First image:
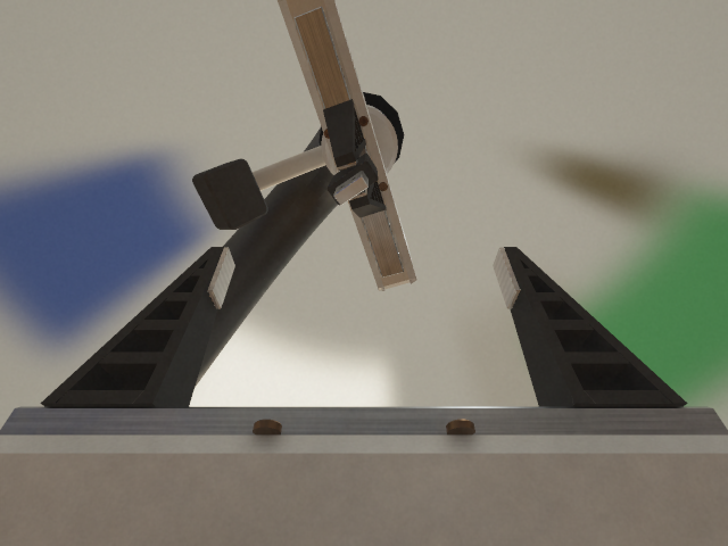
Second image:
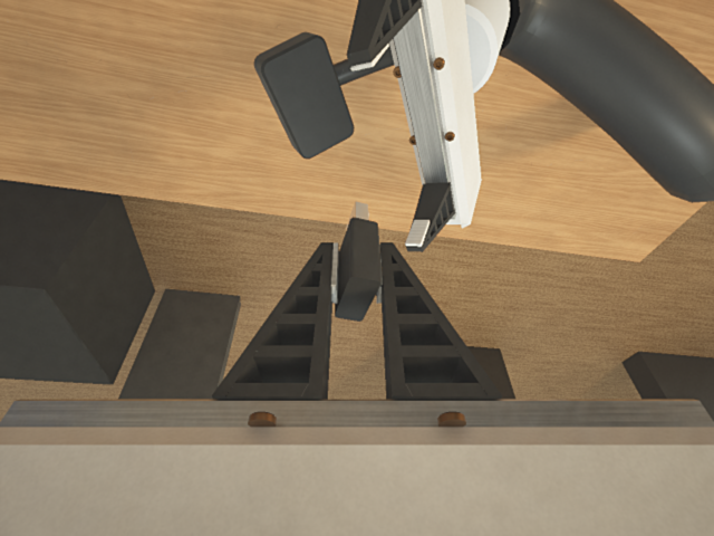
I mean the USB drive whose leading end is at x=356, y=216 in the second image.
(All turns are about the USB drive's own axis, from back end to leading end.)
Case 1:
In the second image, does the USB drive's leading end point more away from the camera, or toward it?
Away
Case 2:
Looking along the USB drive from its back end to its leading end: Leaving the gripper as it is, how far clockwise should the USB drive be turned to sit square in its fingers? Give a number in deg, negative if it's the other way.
-15.8
